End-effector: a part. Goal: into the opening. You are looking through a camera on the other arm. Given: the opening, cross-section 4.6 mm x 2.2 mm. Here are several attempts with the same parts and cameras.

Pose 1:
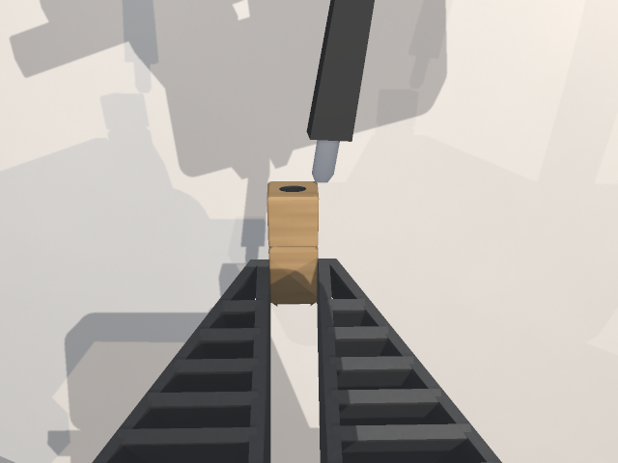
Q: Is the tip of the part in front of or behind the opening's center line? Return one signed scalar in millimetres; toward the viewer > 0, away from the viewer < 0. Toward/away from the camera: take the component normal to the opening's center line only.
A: -2.2
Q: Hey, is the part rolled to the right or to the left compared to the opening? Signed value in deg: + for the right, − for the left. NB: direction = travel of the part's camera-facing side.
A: 9
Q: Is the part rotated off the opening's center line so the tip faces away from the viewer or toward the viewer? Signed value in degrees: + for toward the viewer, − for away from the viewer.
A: -2

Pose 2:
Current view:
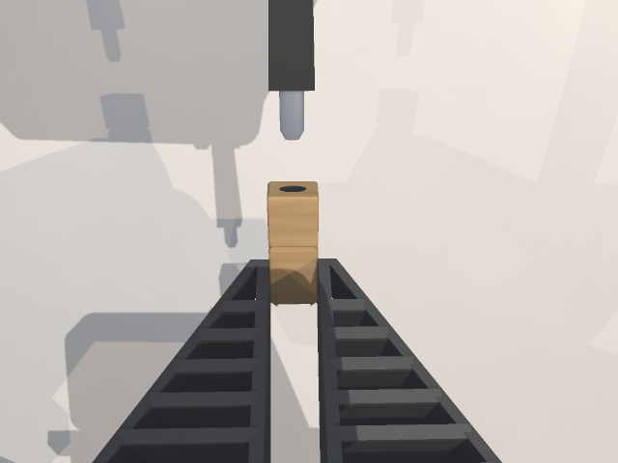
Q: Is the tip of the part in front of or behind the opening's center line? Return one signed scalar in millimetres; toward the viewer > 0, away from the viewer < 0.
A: 0.0
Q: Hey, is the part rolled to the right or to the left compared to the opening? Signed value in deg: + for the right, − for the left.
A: 0
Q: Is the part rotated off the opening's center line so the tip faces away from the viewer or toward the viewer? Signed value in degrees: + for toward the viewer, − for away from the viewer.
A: 0

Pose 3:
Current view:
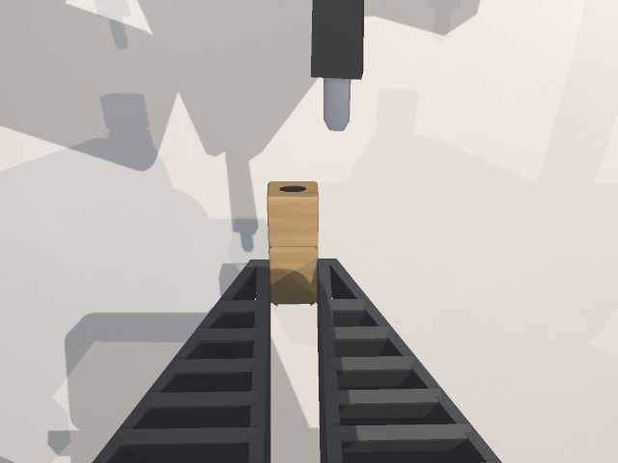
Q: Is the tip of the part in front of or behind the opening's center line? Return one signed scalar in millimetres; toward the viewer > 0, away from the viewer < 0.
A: 6.4
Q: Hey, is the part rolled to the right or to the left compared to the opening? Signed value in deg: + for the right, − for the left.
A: -12
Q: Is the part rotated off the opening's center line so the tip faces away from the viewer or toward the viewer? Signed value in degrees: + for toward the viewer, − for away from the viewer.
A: -3

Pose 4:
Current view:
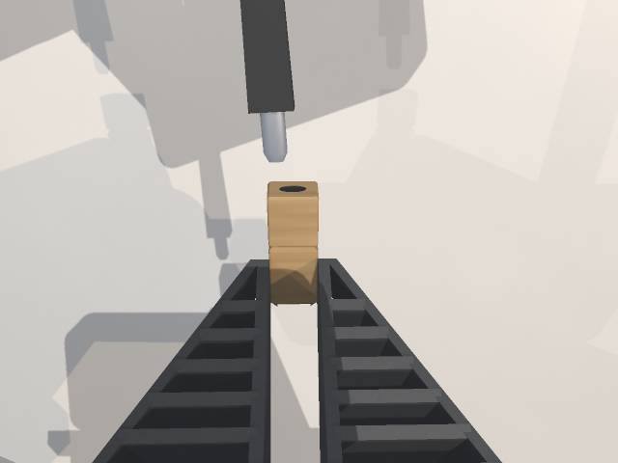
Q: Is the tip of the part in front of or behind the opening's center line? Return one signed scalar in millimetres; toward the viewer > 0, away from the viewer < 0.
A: 1.7
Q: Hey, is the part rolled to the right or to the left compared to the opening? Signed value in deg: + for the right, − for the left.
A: -2
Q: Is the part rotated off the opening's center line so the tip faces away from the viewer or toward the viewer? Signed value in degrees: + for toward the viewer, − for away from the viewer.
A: 6

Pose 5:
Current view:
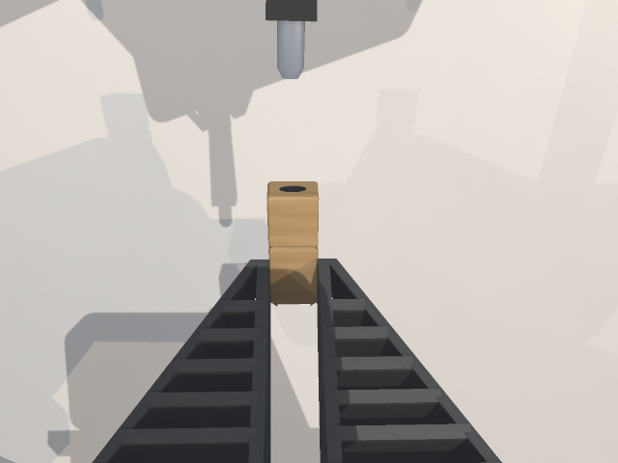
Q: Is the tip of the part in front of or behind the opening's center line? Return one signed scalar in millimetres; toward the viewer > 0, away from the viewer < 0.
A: 3.9
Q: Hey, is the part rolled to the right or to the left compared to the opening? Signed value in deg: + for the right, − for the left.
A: 0
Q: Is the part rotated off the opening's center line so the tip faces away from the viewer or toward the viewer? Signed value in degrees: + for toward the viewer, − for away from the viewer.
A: 0
